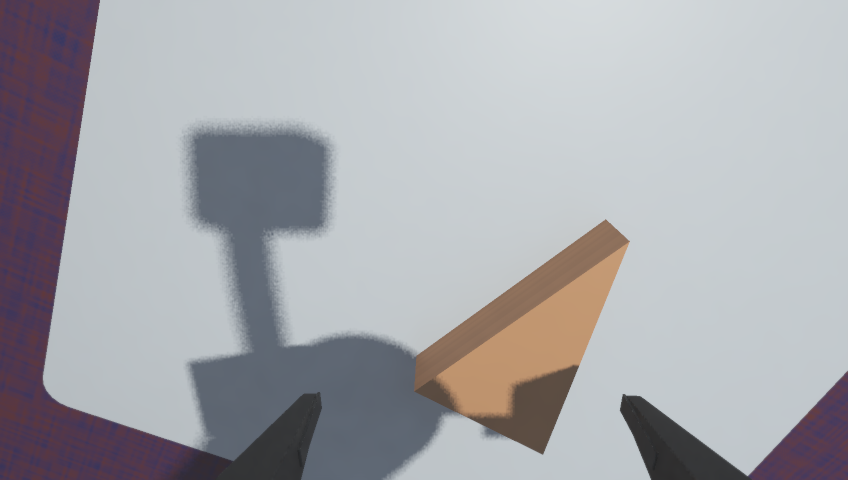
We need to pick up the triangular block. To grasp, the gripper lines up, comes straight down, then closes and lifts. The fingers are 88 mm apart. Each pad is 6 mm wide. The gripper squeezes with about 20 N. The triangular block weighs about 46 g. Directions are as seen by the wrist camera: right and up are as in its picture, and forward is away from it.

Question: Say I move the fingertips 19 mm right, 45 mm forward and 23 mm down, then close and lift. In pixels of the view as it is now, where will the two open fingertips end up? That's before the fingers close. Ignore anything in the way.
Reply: (395, 418) and (620, 420)

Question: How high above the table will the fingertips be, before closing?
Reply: 11 mm

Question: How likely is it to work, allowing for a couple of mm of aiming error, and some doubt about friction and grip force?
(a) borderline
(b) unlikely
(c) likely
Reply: a

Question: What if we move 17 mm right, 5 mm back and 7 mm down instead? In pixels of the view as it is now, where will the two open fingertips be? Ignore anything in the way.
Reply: (377, 432) and (691, 435)

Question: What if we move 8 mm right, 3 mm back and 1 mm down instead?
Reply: (348, 406) and (654, 409)

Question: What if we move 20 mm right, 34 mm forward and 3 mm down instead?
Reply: (395, 376) and (634, 378)

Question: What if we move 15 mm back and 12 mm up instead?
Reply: (308, 372) and (645, 374)
